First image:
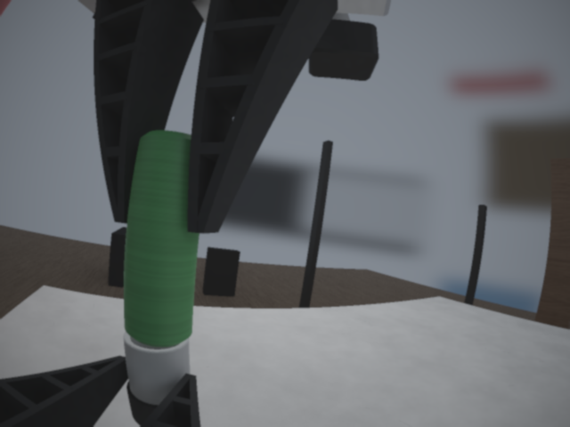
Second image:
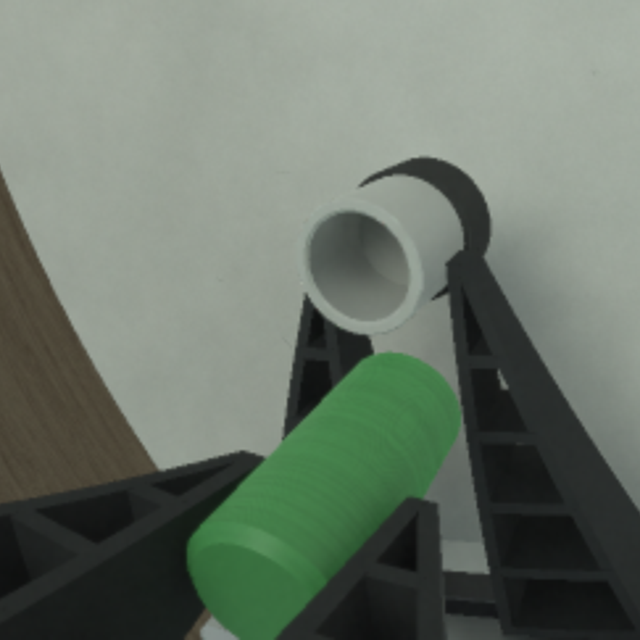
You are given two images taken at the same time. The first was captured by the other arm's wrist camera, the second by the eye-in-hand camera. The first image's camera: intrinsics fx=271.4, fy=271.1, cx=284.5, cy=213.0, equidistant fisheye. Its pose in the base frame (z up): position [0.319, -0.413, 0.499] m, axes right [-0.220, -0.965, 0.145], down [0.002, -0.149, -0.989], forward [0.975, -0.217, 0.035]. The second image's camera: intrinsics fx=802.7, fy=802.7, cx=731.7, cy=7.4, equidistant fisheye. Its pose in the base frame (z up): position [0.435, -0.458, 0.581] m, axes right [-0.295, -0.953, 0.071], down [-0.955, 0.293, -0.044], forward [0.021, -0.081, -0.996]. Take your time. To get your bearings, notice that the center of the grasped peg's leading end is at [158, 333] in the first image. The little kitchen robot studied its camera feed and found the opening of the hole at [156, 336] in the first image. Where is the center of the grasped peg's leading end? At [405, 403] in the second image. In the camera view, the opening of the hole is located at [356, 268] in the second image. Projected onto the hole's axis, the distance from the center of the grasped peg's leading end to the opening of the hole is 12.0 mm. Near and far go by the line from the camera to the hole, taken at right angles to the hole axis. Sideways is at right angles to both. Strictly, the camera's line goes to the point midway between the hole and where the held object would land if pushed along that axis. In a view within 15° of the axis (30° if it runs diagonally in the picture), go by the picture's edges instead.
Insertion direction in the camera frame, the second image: [-0.01, 0.03, 1.00]
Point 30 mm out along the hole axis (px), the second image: [270, 323]
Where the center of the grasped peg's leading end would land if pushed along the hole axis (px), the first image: [160, 367]
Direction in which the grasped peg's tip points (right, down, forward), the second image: [-0.05, 0.02, 1.00]
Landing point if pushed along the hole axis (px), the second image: [429, 374]
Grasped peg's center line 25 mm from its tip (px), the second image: [350, 477]
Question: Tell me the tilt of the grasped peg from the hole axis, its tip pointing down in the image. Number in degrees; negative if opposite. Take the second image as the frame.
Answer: -2
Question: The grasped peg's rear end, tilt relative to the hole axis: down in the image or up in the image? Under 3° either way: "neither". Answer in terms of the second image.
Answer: neither
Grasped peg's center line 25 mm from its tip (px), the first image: [161, 249]
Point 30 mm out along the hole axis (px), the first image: [155, 258]
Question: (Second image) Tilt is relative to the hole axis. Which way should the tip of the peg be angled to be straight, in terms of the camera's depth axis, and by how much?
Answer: Toward the camera, 2°
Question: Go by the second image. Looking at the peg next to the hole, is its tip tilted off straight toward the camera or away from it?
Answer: Its tip is tilted off away from the camera.
